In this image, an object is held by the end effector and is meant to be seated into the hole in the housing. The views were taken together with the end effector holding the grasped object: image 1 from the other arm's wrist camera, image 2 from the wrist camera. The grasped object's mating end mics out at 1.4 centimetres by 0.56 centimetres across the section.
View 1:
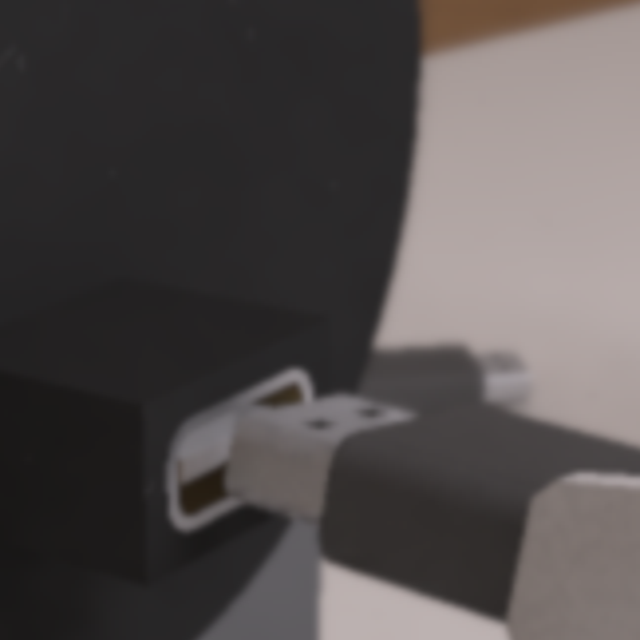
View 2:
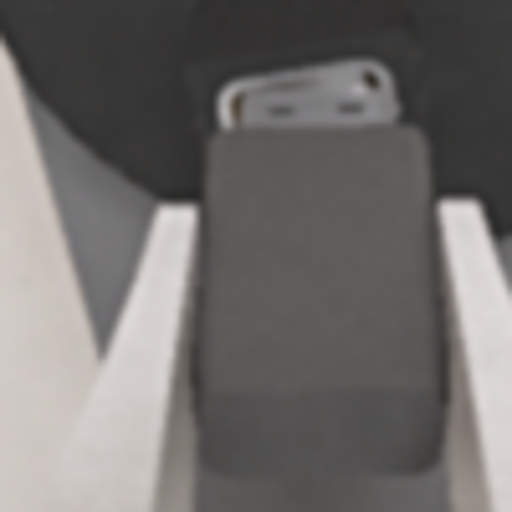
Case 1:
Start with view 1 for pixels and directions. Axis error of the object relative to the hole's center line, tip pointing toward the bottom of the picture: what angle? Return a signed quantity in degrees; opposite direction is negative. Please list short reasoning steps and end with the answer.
Tip at [286, 444]
10 mm back along its center line: [416, 484]
If it were straight, that would be at [417, 475]
The difference has a component of 8.4 px toward the bottom of the picture
At about 15.86 px/mm, that's 8.4 / 15.86 = 0.5 mm
Its tail end leans asin(0.5 / 10) = 3° that way, so its tip points toward the top of the picture
Answer: -3
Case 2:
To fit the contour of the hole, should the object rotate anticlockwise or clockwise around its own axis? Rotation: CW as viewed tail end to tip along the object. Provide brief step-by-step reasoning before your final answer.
Across its tip, its midline runs from [280, 484] to [293, 403]
Matched to the hole, that would run from [284, 482] to [289, 404]
So it's rolled about 10° clockwise
Answer: Anticlockwise
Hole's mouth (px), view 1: [242, 448]
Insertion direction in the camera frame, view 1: [-0.71, -0.25, 0.66]
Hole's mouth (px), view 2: [307, 108]
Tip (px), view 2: [316, 114]
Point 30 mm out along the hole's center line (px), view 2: [303, 278]
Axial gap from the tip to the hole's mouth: 2.9 mm
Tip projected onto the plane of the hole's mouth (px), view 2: [317, 100]
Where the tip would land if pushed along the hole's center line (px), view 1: [251, 435]
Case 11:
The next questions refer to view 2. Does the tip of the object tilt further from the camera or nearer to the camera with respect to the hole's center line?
Nearer
